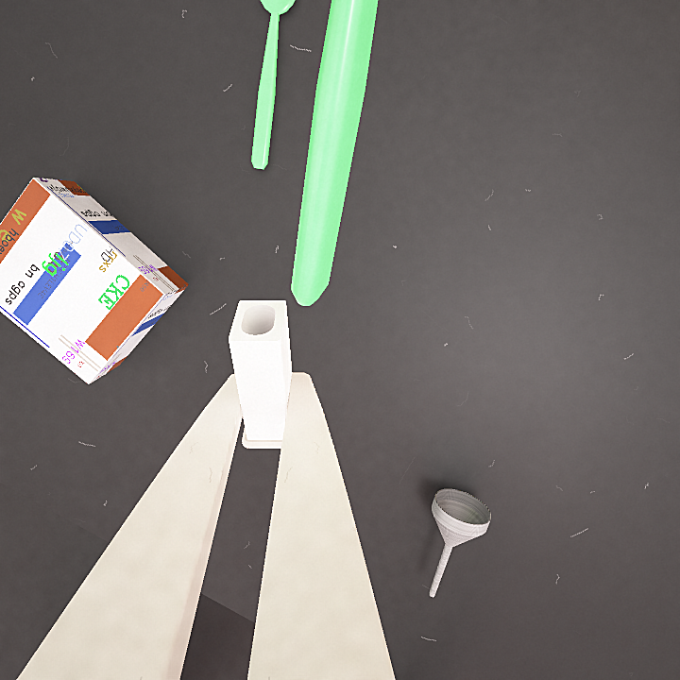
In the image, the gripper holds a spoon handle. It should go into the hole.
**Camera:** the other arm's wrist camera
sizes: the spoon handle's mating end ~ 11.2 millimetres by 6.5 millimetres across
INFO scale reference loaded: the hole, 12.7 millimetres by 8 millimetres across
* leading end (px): (308, 298)
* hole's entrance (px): (258, 319)
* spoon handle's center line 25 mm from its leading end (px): (323, 203)
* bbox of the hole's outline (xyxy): [241, 304, 275, 334]
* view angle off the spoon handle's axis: 53°
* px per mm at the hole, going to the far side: 2.4
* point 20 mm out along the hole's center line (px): (249, 247)
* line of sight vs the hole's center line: 54°
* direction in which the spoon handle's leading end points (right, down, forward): [-0.17, 0.73, 0.66]
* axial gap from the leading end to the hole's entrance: 0.0057 m
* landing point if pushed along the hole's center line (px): (309, 317)
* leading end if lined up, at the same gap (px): (256, 300)
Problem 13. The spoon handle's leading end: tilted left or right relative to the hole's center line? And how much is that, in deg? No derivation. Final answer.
left, 9°
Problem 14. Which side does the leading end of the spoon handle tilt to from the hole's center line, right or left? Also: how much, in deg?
left, 9°
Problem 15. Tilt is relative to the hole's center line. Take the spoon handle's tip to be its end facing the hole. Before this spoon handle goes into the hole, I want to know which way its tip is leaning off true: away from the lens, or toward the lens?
Away from the lens
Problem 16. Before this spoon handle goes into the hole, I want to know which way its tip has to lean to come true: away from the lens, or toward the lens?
Toward the lens
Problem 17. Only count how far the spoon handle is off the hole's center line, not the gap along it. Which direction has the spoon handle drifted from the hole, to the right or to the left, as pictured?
It has drifted to the right.
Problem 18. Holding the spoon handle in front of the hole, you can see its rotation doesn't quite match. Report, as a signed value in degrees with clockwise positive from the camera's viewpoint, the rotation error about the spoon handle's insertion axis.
+29 degrees
